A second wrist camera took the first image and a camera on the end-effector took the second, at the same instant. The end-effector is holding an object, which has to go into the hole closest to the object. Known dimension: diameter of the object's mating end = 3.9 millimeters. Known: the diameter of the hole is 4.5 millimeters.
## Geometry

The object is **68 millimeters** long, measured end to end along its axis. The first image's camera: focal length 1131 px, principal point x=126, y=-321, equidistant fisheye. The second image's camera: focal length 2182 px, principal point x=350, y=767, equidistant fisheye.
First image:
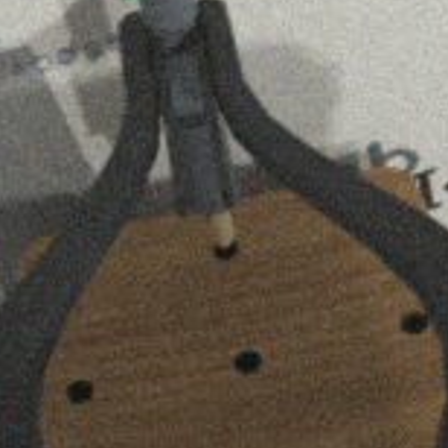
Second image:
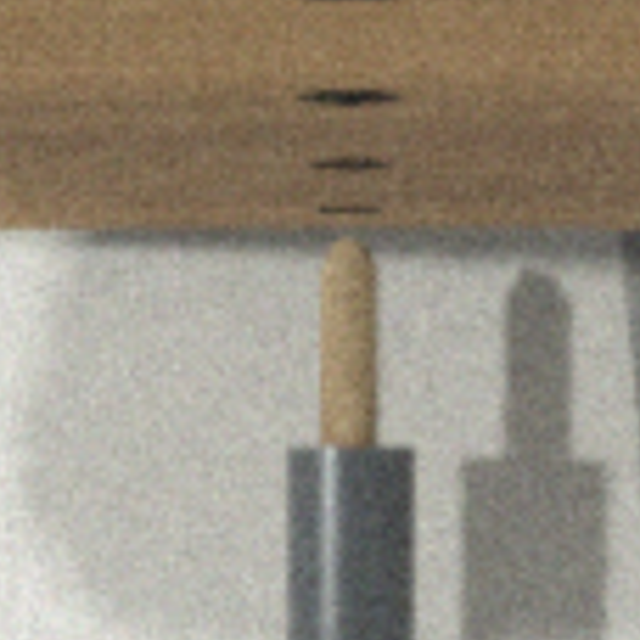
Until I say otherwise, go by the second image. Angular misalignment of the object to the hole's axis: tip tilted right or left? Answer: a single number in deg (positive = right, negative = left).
0.0

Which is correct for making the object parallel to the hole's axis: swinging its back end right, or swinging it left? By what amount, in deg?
0.0°
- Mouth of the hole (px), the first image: x=225, y=249
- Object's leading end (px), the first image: x=224, y=242
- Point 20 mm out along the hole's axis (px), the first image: x=209, y=178
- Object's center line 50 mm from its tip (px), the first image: x=175, y=37
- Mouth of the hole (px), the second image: x=350, y=210
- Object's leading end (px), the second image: x=350, y=240
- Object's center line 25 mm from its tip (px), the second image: x=350, y=621
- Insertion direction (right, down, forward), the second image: [0.00, -0.99, -0.15]
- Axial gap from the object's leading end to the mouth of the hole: 2.0 mm
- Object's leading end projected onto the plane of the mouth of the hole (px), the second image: x=350, y=210
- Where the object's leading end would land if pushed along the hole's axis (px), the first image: x=225, y=249
